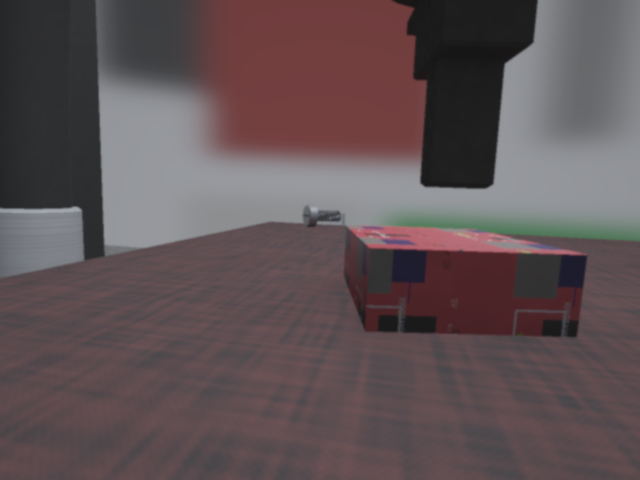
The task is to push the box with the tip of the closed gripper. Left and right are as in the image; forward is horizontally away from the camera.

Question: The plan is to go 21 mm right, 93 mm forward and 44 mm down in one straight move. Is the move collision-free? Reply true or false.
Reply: false
